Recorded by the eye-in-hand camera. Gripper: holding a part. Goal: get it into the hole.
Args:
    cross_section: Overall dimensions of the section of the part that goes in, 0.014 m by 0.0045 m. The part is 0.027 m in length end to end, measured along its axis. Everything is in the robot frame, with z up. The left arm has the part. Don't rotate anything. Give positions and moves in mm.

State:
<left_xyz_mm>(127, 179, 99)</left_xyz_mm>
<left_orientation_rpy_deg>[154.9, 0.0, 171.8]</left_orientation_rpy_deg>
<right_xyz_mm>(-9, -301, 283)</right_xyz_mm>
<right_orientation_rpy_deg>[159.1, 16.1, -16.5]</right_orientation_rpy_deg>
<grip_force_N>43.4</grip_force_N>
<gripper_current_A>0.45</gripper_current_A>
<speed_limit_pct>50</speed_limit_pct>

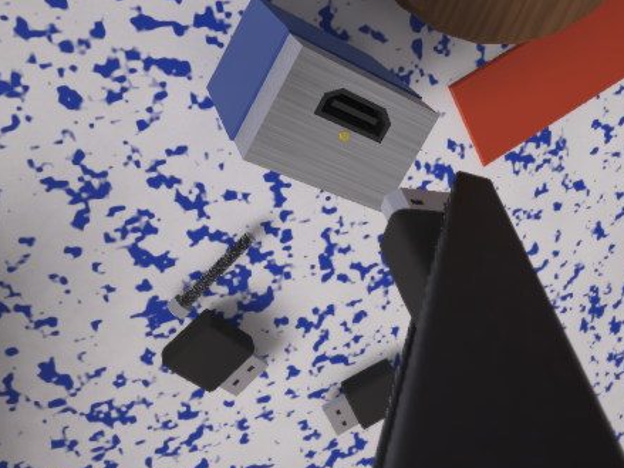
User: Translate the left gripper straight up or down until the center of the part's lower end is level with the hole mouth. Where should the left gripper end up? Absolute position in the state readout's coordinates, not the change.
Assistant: (127, 179, 63)

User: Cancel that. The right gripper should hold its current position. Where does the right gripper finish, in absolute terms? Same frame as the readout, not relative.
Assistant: (-9, -301, 283)
